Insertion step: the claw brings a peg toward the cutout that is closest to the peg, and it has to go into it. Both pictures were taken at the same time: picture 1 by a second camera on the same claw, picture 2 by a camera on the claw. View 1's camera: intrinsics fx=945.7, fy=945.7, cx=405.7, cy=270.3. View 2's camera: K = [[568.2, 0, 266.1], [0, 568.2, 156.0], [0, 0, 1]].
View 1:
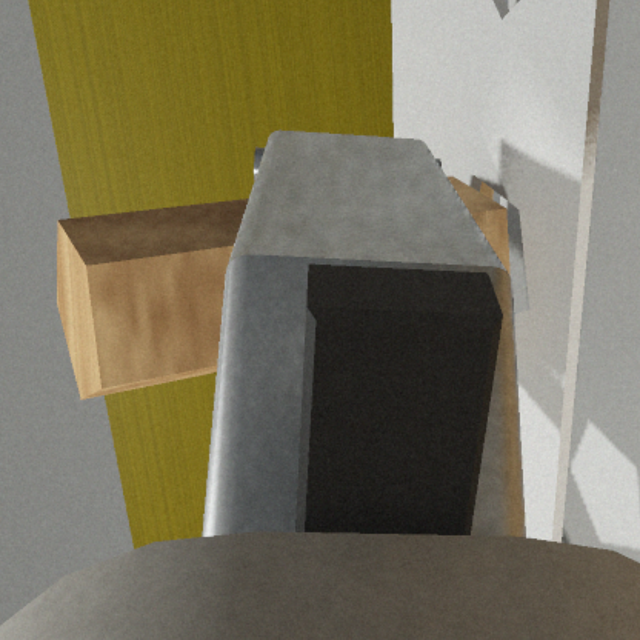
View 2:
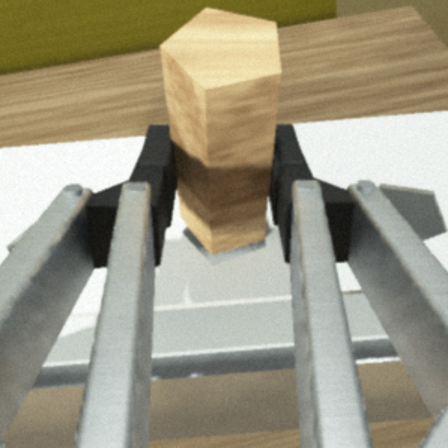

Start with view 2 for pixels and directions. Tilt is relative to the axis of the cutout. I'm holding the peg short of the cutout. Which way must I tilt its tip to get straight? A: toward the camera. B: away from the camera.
A
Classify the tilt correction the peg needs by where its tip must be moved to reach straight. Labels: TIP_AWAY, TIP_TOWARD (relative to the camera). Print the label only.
TIP_TOWARD
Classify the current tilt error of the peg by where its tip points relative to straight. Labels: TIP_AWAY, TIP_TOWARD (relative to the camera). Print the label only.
TIP_AWAY
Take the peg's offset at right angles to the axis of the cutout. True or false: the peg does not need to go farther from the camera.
True
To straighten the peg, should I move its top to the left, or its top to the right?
Top to the left
